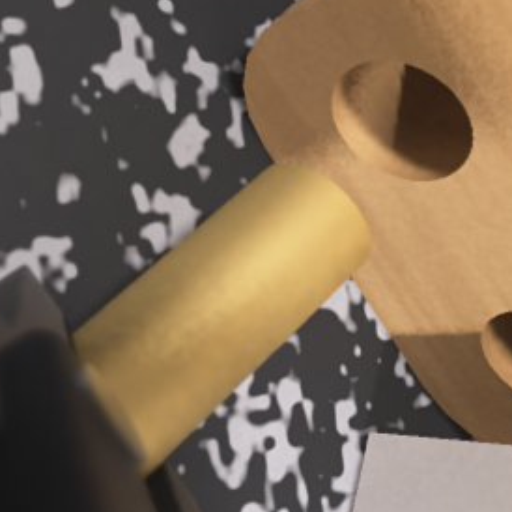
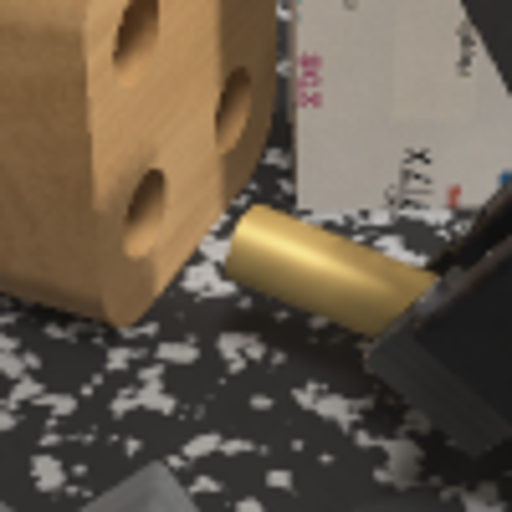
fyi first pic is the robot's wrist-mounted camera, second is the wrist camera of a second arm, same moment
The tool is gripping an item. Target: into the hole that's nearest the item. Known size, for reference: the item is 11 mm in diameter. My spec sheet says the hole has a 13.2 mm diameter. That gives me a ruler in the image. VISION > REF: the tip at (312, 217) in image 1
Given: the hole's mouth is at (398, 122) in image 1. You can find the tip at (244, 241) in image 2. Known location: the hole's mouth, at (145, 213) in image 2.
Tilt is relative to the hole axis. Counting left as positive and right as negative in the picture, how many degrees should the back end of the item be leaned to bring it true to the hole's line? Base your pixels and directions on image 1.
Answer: -5°
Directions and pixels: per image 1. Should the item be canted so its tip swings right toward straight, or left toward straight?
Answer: Left
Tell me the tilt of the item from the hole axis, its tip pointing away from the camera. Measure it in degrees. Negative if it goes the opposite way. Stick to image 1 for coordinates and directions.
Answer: -5
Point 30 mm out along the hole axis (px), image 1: (212, 335)
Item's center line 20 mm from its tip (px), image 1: (147, 367)
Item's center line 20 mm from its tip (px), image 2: (377, 295)
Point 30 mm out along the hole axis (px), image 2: (346, 267)
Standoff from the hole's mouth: 15.1 mm
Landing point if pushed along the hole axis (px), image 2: (145, 215)
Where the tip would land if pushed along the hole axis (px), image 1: (397, 120)
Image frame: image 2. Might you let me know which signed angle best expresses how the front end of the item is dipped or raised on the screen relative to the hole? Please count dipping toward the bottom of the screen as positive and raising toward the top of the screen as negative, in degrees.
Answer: -7°
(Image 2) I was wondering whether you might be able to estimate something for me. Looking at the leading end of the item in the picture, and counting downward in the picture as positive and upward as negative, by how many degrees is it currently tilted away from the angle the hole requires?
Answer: -7°
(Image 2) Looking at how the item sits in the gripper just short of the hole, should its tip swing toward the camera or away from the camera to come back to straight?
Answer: Its tip should swing 3° away from the camera.
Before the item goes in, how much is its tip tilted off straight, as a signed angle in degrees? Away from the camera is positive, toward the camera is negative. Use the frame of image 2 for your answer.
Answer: -3°
